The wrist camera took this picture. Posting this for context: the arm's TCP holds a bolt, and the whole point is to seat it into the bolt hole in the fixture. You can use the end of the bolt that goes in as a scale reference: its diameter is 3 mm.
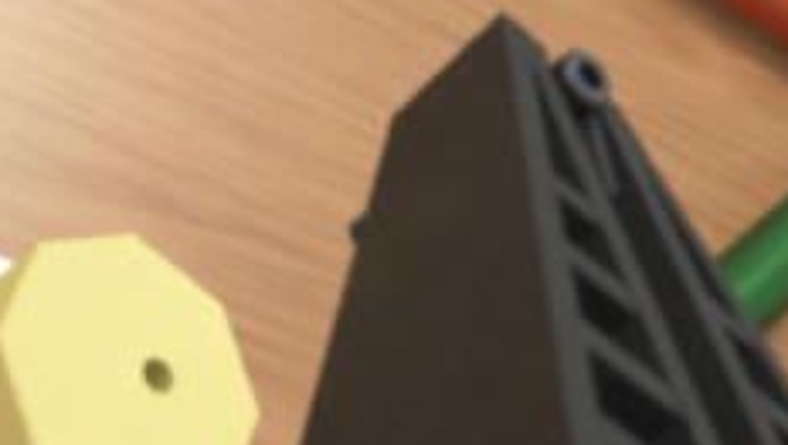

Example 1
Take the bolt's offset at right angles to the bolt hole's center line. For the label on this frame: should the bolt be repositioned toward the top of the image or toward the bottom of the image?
Bottom
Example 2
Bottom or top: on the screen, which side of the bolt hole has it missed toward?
top
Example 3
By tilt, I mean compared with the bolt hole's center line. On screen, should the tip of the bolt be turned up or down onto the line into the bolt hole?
up
